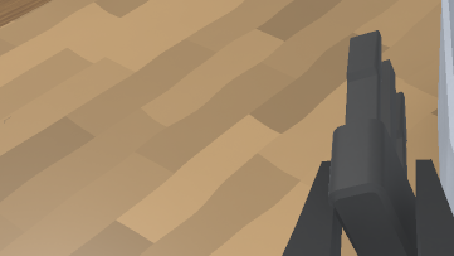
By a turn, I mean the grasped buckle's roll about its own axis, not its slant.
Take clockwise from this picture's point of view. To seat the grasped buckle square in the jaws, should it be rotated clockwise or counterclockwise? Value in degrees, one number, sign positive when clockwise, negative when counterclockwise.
17
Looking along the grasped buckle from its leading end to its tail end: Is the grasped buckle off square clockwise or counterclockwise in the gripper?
Clockwise
